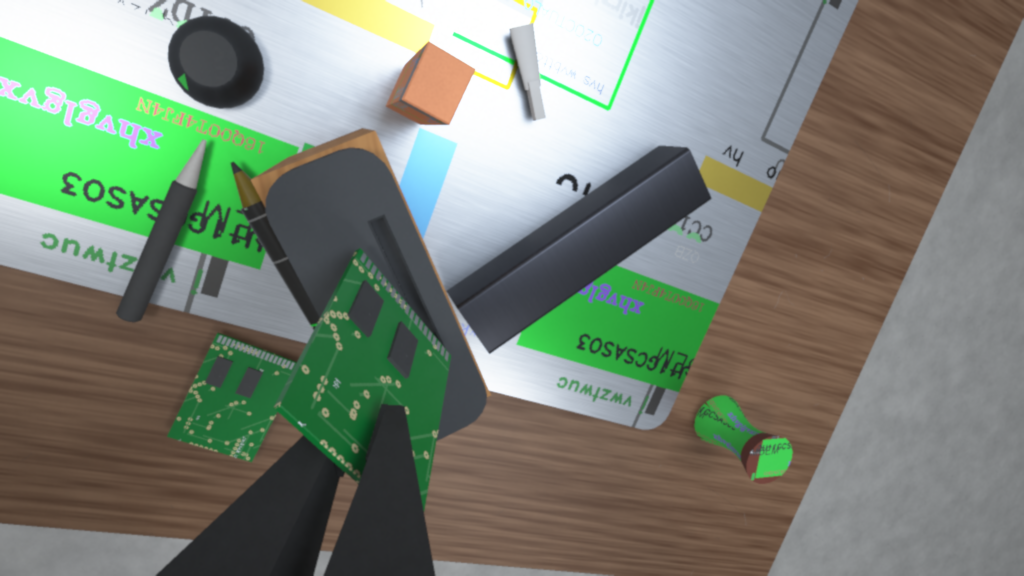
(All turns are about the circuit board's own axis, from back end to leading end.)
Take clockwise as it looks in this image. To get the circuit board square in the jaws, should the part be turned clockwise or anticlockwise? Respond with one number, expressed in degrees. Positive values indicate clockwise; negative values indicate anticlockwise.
+32

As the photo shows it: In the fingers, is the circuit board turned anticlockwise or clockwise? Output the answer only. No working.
anticlockwise

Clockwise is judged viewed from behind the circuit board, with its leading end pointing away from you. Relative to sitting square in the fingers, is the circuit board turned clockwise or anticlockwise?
anticlockwise
